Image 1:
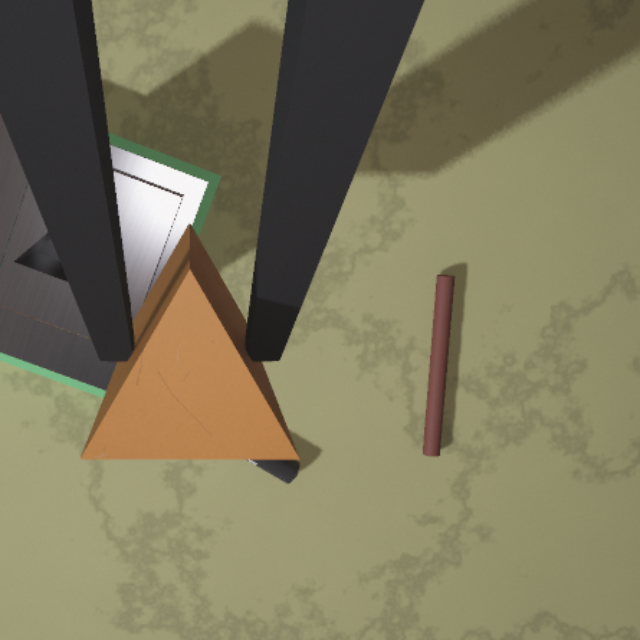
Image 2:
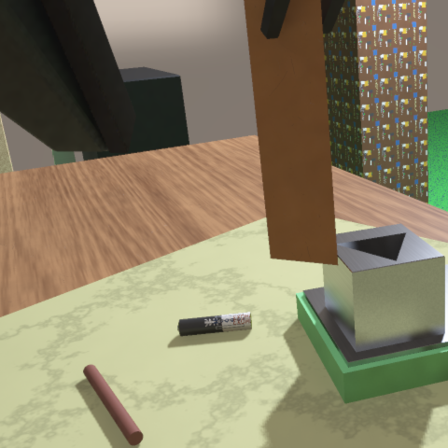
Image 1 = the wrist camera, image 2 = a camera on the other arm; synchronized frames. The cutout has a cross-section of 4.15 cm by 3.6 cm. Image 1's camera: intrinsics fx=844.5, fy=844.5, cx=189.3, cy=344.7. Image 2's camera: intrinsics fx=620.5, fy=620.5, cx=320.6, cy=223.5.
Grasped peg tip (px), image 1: (189, 287)
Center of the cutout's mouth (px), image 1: (84, 249)
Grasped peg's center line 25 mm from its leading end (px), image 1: (189, 298)
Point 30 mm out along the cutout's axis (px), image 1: (72, 258)
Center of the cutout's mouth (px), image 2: (379, 245)
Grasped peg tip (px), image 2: (312, 254)
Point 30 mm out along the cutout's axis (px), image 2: (377, 191)
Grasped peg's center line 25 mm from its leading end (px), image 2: (308, 207)
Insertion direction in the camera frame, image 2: [0.06, 0.94, 0.32]
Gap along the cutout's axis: 2 mm
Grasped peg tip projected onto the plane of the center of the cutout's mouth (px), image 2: (312, 256)
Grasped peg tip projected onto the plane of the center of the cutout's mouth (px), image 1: (189, 287)
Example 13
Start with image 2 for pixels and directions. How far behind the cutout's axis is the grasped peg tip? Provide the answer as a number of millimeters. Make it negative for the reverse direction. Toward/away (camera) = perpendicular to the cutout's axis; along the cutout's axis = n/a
-11
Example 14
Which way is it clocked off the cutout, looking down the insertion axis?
Counterclockwise
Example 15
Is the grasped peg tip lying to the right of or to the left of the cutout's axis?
Left
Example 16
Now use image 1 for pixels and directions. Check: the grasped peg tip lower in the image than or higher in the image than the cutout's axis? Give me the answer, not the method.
Lower
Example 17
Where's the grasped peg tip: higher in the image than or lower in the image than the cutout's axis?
Lower
